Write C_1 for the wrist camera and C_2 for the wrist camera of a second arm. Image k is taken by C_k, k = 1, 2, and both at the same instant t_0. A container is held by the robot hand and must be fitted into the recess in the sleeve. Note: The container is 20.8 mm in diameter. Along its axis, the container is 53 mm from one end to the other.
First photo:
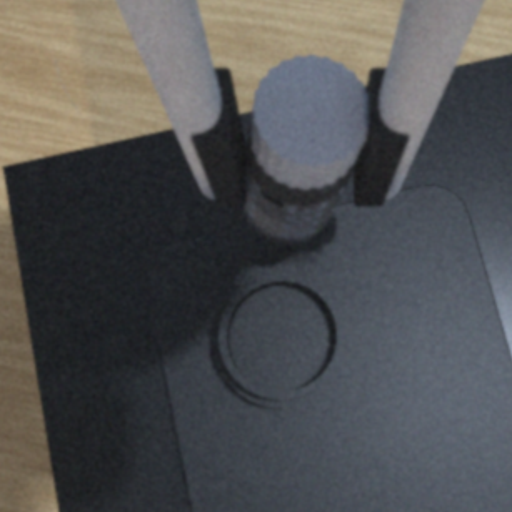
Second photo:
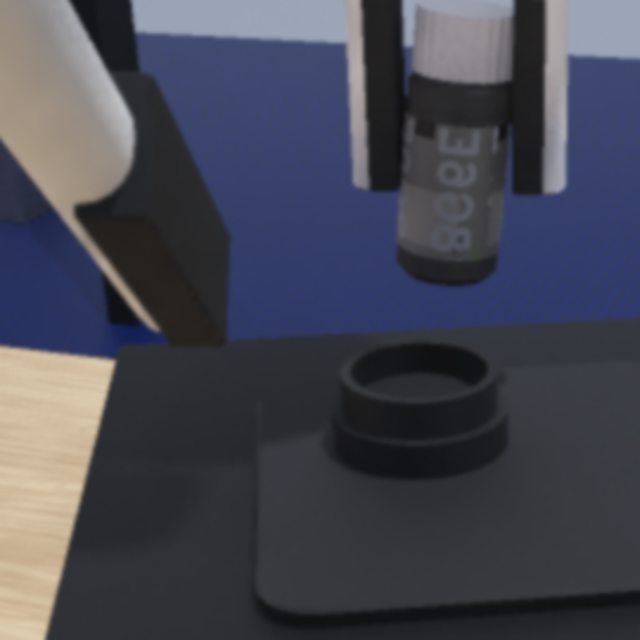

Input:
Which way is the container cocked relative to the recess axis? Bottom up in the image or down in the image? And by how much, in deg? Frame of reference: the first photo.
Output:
Down, 1°
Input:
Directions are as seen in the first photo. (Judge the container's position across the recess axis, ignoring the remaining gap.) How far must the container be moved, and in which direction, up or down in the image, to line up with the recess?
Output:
30 mm down
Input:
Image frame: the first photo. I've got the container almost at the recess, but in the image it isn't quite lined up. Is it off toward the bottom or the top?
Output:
top
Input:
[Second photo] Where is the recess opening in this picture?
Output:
[419, 369]
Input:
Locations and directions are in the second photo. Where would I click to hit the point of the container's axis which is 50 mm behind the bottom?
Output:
[466, 23]
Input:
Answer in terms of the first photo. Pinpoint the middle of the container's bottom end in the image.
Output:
[287, 204]
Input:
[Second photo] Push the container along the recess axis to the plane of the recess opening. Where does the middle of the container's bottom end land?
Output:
[446, 312]
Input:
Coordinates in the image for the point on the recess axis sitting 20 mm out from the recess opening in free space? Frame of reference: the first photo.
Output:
[279, 325]
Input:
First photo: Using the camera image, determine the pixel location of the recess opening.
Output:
[281, 335]
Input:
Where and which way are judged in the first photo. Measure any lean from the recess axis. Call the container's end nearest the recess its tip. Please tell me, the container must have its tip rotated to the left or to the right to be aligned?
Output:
To the right.
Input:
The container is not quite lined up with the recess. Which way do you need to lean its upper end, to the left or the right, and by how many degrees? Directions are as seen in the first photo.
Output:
To the left, 5°
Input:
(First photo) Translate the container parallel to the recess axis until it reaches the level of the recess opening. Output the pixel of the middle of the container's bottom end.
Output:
[288, 213]
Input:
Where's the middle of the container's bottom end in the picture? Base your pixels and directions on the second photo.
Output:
[445, 272]
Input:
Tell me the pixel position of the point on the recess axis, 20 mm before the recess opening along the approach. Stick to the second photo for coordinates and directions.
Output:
[416, 269]
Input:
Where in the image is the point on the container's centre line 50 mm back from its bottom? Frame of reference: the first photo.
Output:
[310, 116]
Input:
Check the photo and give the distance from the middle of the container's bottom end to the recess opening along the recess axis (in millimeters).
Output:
9 mm
